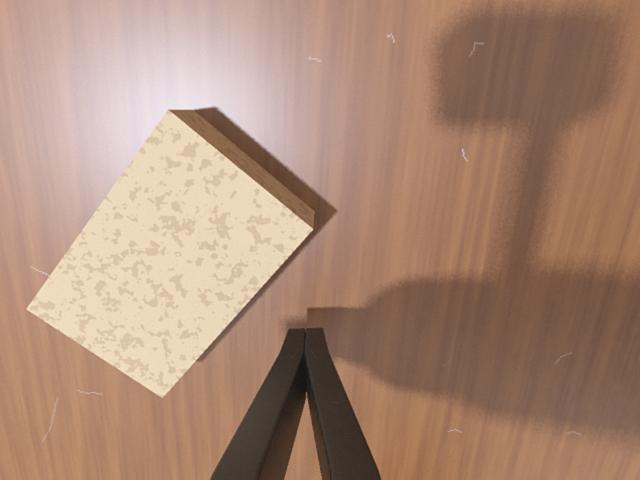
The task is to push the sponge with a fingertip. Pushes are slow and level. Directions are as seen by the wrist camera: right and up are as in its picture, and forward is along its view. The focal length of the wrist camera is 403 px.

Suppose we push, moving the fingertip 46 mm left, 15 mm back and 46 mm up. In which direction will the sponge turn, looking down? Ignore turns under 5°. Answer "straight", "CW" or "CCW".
CCW
